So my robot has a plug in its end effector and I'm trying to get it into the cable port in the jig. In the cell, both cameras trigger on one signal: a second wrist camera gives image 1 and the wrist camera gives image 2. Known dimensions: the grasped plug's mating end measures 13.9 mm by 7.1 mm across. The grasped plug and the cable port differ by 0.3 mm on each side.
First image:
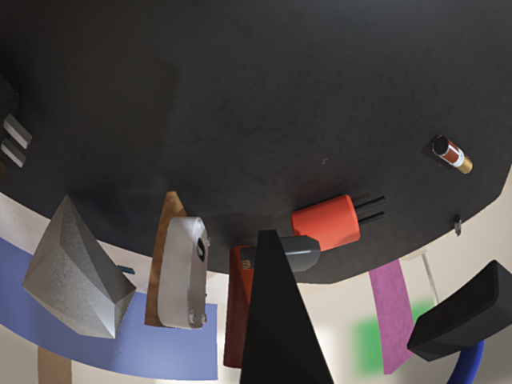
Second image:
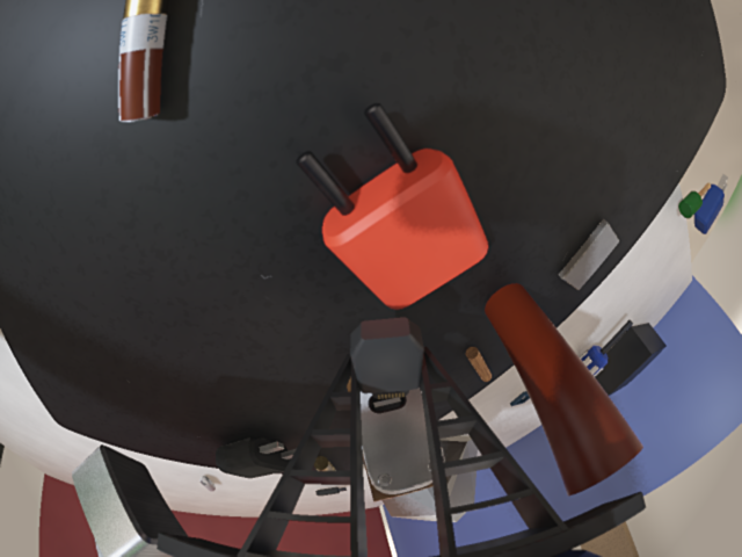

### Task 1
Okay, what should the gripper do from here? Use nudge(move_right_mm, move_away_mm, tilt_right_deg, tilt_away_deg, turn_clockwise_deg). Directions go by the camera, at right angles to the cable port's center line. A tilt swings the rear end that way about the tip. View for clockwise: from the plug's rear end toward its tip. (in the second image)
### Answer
nudge(-1.1, 4.2, 3, 0, -11)
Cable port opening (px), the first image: (201, 250)
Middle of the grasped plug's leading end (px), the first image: (241, 258)
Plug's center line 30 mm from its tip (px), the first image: (304, 253)
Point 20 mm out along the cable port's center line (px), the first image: (241, 250)
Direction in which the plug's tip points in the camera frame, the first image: [-1.00, 0.06, 0.00]
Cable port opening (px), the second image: (387, 401)
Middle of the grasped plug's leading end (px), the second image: (390, 389)
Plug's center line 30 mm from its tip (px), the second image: (386, 342)
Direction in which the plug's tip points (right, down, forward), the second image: [0.09, 0.74, 0.67]
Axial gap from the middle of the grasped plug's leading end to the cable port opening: 20 mm
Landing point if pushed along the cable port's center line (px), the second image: (389, 410)
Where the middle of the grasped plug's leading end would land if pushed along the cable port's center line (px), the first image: (200, 258)
